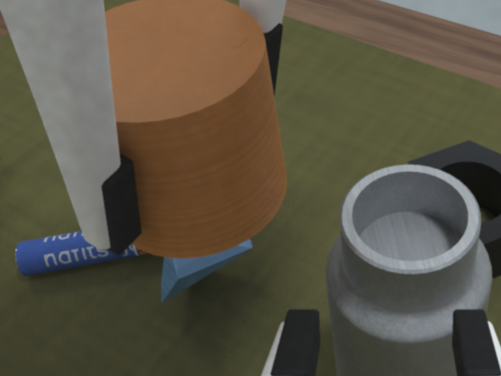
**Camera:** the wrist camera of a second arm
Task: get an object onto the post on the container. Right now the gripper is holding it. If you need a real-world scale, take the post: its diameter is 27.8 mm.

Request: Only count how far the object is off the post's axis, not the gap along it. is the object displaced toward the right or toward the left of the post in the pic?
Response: toward the left
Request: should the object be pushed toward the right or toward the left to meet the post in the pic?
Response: toward the right
